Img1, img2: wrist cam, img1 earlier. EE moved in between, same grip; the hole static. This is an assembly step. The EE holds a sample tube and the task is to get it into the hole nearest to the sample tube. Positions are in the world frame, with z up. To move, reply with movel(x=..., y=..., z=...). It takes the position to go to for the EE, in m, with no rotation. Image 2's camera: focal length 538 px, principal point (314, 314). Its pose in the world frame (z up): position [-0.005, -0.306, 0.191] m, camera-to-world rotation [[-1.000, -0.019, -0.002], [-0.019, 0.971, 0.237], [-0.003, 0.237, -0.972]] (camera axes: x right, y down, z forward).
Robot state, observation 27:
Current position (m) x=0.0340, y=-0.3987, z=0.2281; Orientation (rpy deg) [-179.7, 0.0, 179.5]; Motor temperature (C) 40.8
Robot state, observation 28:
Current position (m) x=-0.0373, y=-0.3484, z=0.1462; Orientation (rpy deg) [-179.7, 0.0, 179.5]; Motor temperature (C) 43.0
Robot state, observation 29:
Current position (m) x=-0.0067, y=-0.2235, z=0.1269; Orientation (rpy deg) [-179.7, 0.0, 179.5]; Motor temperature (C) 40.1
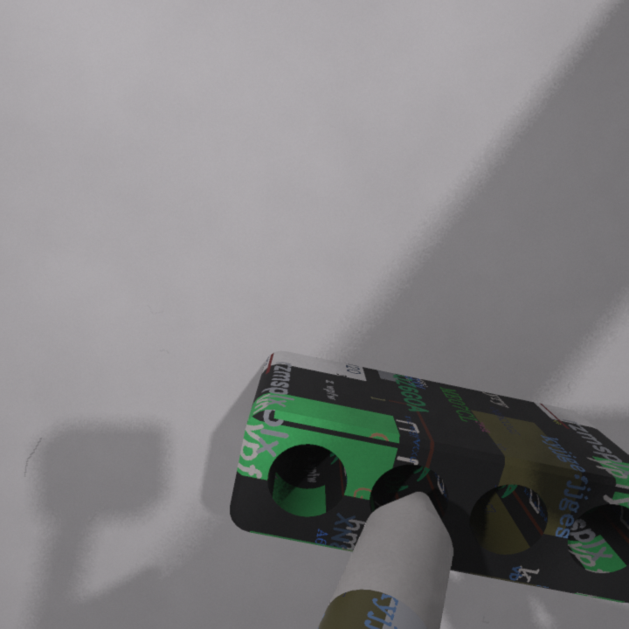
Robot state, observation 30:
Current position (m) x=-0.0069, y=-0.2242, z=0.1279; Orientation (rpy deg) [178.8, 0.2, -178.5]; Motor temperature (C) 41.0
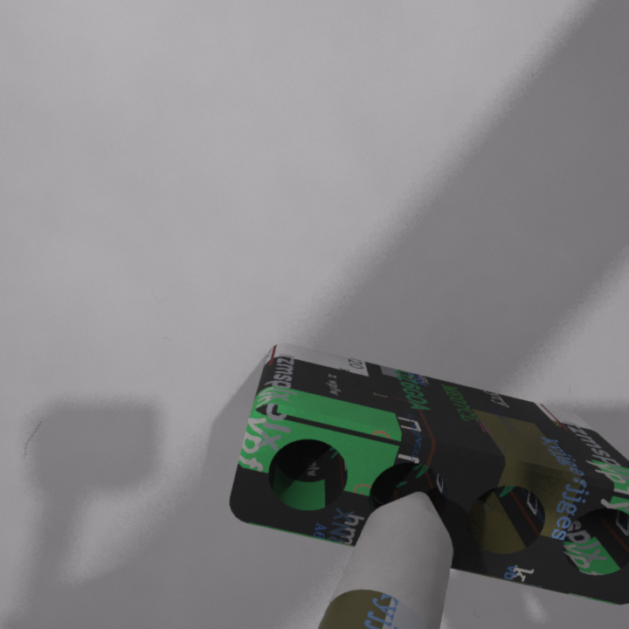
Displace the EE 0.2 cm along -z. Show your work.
Now at x=-0.0069, y=-0.2242, z=0.1279
Move by x=0.0000, y=0.0000, z=-0.0020
x: -0.0069 + 0.0000 = -0.0069
y: -0.2242 + 0.0000 = -0.2242
z: 0.1279 - 0.0020 = 0.1259
Answer: movel(x=-0.0069, y=-0.2242, z=0.1259)
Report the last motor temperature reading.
41.0 C
